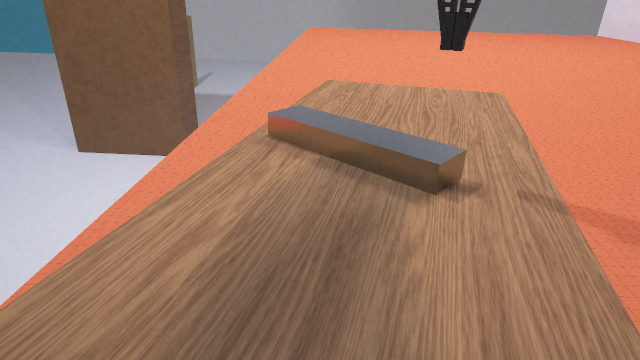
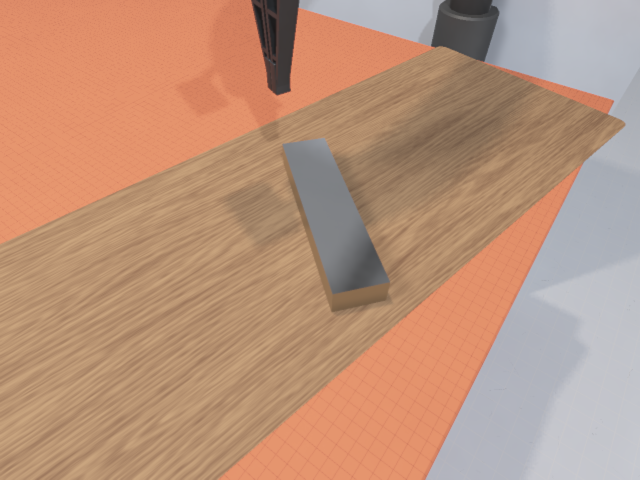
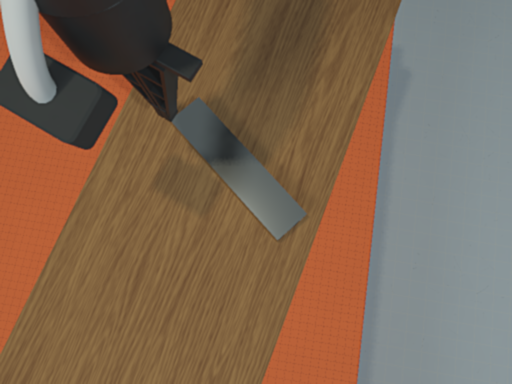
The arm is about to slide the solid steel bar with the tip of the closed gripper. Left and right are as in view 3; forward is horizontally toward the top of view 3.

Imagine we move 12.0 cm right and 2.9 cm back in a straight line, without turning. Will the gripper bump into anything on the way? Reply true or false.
false
